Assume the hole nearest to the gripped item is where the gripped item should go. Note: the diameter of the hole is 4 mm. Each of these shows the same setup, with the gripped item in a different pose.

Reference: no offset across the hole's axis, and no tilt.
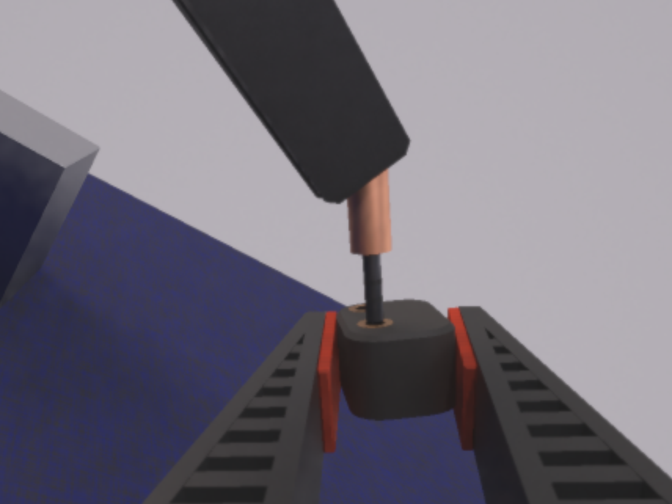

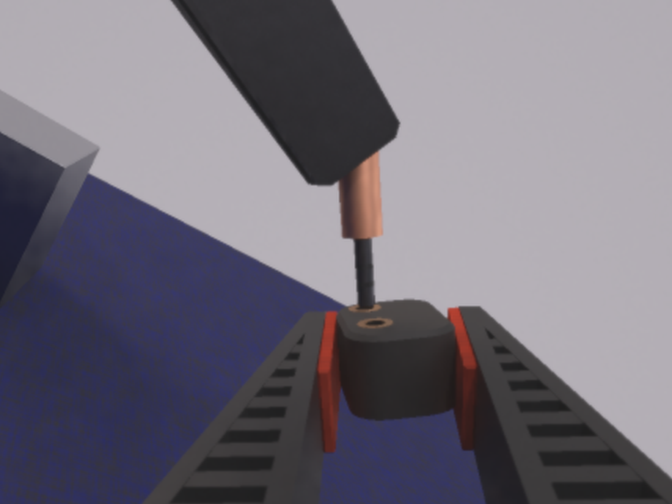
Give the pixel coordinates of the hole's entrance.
(375, 323)
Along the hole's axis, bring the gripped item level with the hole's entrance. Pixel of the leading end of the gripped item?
(367, 320)
